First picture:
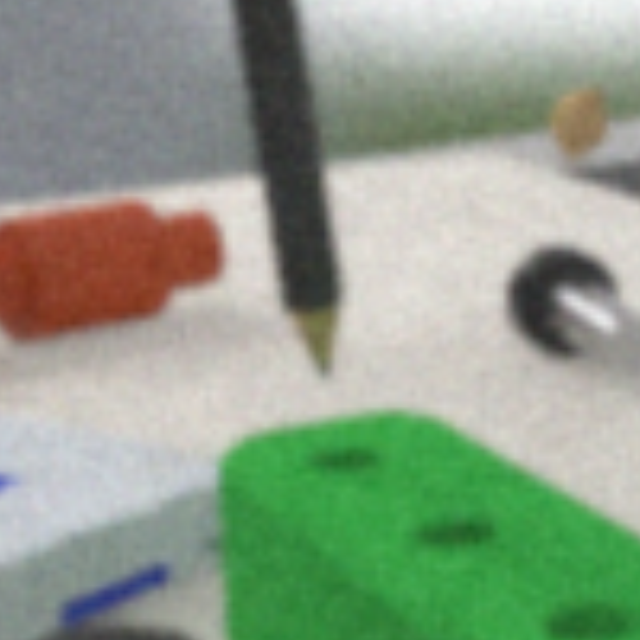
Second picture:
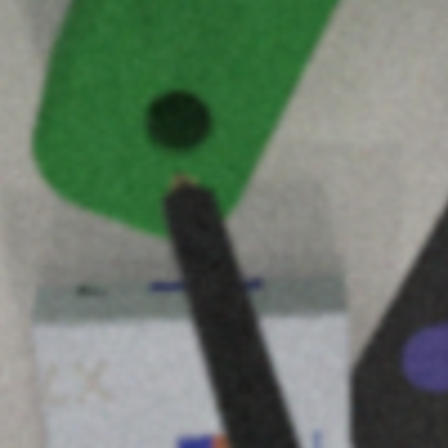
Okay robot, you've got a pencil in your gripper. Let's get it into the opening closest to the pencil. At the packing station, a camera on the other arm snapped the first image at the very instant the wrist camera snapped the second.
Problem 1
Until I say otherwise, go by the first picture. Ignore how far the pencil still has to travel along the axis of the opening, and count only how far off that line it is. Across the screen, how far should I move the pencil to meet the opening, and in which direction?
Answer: 2.1 mm to the right

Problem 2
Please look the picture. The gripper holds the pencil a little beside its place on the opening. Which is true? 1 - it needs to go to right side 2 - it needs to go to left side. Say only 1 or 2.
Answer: 1

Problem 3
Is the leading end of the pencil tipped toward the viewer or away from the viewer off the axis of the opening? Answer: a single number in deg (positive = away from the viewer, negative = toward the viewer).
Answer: 7

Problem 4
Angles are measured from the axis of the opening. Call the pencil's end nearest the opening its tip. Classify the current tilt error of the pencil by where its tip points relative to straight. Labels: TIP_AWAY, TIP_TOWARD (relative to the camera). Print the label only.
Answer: TIP_AWAY

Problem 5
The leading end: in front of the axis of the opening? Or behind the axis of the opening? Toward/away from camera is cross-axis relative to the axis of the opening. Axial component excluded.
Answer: behind

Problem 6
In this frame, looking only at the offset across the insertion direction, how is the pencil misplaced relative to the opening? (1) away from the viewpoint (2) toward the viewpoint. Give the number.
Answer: 1
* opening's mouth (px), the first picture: (348, 457)
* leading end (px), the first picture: (326, 379)
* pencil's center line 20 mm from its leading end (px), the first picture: (299, 214)
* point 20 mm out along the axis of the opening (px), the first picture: (341, 285)
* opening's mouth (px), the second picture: (178, 123)
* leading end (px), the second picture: (178, 173)
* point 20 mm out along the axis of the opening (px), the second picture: (174, 195)
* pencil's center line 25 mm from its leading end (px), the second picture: (208, 270)
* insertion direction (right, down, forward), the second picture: [-0.08, -0.59, 0.81]
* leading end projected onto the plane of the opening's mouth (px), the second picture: (180, 142)
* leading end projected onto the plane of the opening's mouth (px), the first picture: (329, 453)

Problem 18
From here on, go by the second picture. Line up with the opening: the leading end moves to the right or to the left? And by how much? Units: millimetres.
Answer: 0.4 mm left
